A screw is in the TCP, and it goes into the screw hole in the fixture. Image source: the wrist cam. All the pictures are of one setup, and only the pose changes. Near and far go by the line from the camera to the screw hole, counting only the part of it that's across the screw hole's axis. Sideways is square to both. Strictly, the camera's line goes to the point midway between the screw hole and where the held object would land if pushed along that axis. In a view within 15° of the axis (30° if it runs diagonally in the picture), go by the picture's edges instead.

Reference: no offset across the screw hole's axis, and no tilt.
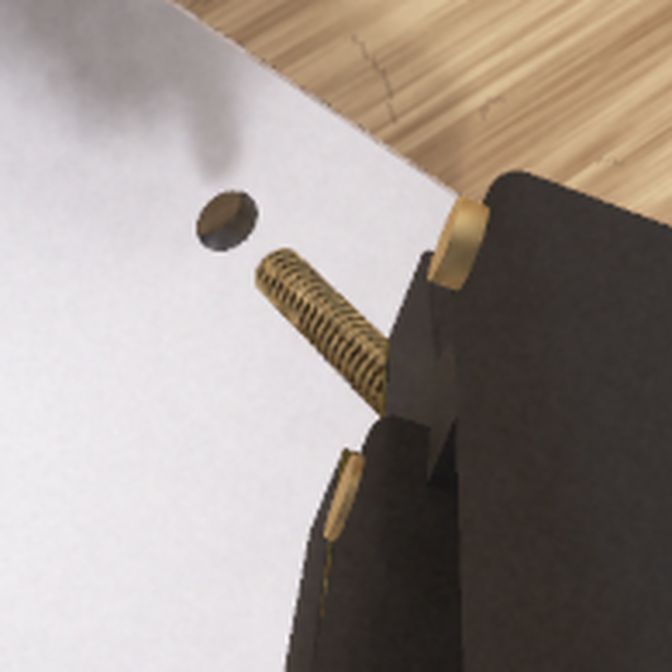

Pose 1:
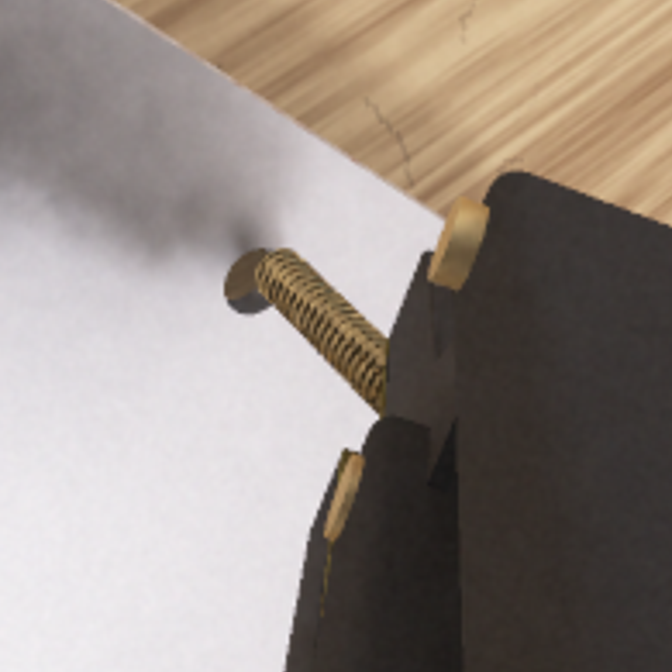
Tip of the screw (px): (277, 271)
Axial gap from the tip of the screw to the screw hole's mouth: 2.3 mm

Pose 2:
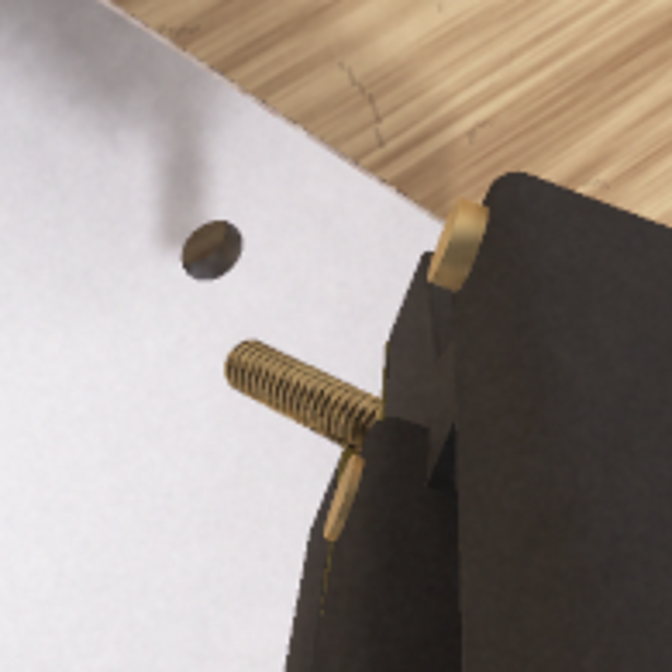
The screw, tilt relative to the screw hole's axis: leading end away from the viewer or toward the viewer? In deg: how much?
Away, 7.9°
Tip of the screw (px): (245, 364)
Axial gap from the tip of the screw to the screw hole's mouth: 11.5 mm
